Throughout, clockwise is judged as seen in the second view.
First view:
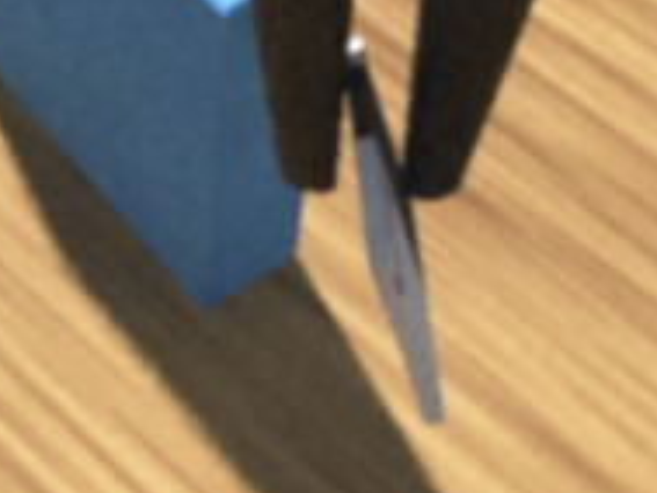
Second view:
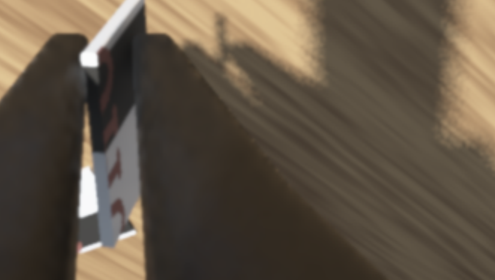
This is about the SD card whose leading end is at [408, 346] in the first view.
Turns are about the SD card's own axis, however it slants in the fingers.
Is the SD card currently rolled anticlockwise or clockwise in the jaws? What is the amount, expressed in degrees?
18 deg clockwise

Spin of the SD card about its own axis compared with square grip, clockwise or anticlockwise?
Clockwise
